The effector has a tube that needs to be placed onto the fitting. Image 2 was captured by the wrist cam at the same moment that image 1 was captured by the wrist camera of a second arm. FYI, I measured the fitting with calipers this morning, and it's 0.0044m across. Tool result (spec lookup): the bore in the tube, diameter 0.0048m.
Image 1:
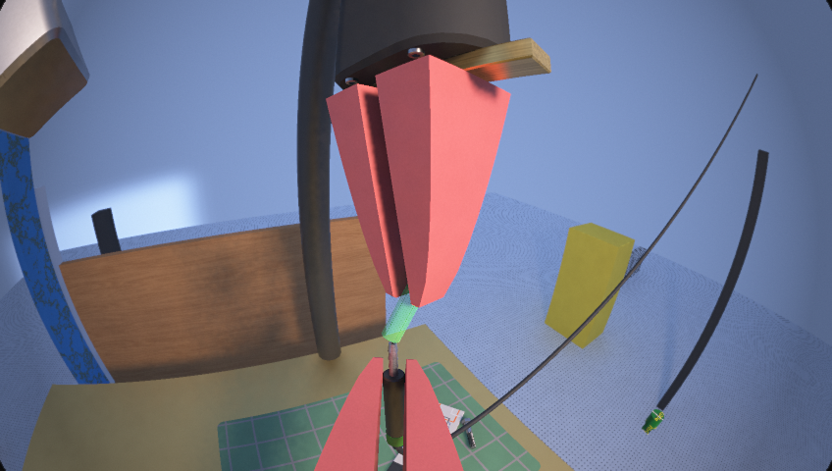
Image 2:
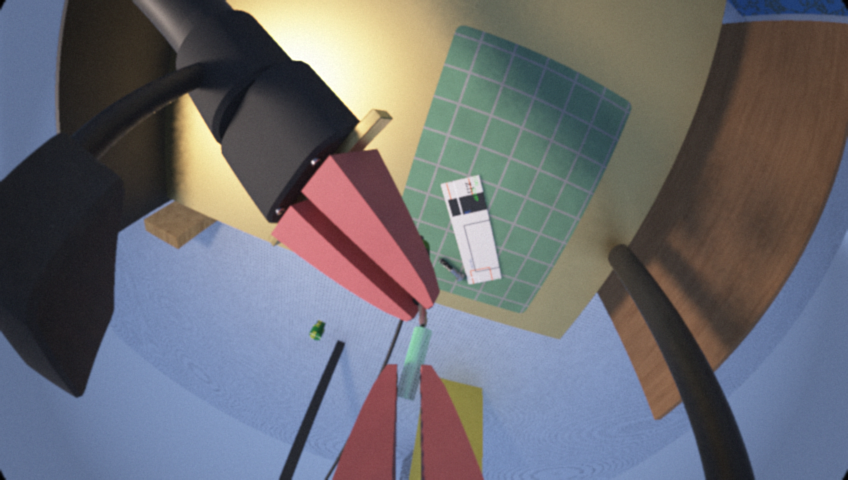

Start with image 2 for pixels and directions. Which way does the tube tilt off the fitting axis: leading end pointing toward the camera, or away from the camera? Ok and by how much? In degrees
Toward, 22°
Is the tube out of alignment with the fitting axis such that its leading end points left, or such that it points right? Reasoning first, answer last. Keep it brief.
Leading end at [423, 329]
30 mm back along its center line: [406, 392]
If it were straight, that would be at [425, 387]
The difference has a component of 19.7 px left
At about 2.44 px/mm, that's 19.7 / 2.44 = 8.1 mm
Its tail end leans asin(8.1 / 30) = 16° that way, so its leading end points right
Answer: Right
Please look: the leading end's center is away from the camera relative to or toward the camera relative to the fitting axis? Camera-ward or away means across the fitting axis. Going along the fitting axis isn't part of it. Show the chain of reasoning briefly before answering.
Image 2: leading end at [423, 329], fitting at [423, 325]
Image 1: leading end at [390, 337], fitting at [392, 342]
Let g be the gap along the axis, d the offset away from image 2's camera, and s the offset to the right in image 2
s ≈ 0.1 mm
In image 2 it looks 1.7 mm out along the axis: 0.77 g + 0.64 d = 1.7
In image 1 it looks -0.9 mm across the axis (right is positive): 0.73 d - 0.68 s = -0.9
Solving: g = 3.2 mm, d = -1.1 mm
Answer: Toward
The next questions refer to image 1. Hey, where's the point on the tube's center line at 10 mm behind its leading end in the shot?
[400, 317]
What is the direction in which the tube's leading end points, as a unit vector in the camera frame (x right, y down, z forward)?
[-0.45, 0.89, 0.08]
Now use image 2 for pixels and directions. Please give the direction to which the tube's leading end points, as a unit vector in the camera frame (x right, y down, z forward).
[0.24, -0.81, 0.54]
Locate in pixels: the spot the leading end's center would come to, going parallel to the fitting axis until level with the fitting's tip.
[423, 324]
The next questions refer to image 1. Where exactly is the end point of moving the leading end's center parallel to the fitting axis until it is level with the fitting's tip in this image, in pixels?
[390, 343]
